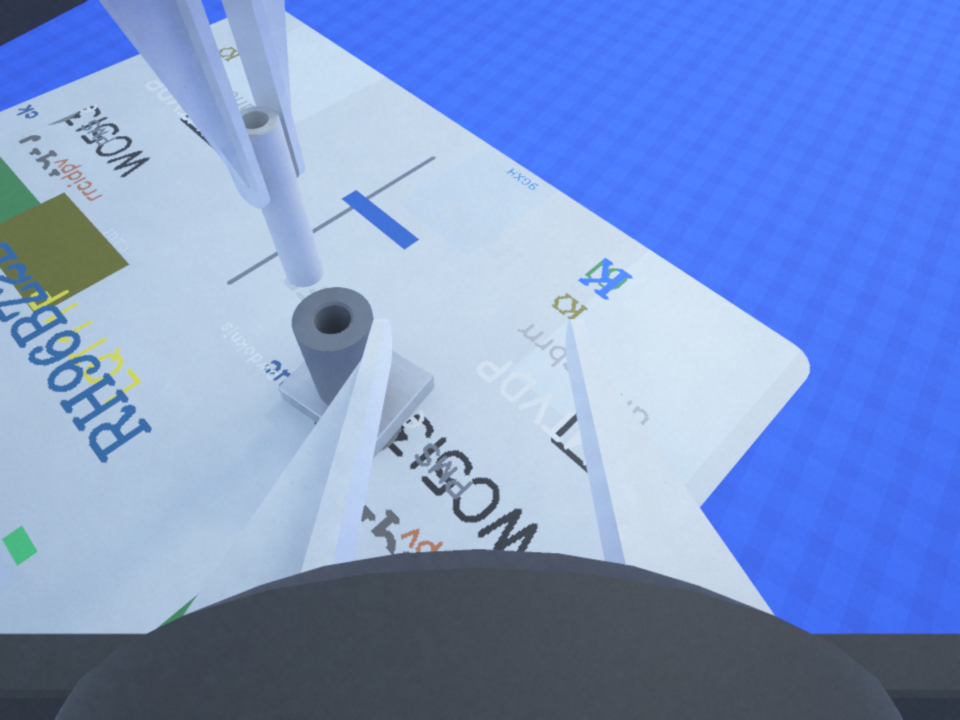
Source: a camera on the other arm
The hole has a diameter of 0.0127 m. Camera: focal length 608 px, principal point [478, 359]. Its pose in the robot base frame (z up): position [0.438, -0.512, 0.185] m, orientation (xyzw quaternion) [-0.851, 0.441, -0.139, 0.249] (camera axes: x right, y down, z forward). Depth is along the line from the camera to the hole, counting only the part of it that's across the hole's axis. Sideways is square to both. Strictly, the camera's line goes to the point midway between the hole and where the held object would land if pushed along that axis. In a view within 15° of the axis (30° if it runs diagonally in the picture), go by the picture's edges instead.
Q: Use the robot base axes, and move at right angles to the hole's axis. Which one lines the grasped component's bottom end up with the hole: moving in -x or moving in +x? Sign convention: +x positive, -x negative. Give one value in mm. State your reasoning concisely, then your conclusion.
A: Move right ≈ 4.0 mm, along [0.83, -0.55, 0.00]
Move away from the camera ≈ -13.2 mm, along [0.55, 0.83, 0.00]
x: 4.0 × 0.83 + -13.2 × 0.55 = -3.9 mm
Final answer: -3.9

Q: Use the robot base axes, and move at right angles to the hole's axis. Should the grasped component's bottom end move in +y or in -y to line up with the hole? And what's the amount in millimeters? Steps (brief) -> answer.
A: Move right ≈ 4.0 mm, along [0.83, -0.55, 0.00]
Move away from the camera ≈ -13.2 mm, along [0.55, 0.83, 0.00]
y: 4.0 × -0.55 + -13.2 × 0.83 = -13.2 mm
Final answer: 13.2 mm -y

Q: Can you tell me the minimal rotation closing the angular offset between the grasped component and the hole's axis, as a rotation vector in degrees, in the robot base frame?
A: [0, 0, 0]

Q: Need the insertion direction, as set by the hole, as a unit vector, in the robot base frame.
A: [0.00, 0.00, -1.00]

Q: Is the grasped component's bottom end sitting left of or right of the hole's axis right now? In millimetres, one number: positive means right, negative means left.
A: -4.0

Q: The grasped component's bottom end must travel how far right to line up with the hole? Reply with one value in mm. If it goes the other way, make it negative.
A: 4.0

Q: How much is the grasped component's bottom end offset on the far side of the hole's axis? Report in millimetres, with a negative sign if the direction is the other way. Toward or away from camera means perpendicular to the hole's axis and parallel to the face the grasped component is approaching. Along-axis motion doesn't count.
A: 13.2

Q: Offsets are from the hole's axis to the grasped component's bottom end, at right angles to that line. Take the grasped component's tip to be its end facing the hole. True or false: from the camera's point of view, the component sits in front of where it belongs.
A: False

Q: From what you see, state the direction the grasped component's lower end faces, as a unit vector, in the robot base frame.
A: [0.00, 0.00, -1.00]
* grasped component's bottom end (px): [305, 273]
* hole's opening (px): [332, 318]
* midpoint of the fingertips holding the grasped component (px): [275, 189]
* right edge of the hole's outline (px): [350, 312]
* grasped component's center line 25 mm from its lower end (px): [286, 218]
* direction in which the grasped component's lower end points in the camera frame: [-0.02, 0.55, 0.84]
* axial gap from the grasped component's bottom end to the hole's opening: 10.6 mm
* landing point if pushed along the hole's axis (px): [311, 293]
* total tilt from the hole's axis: 0°
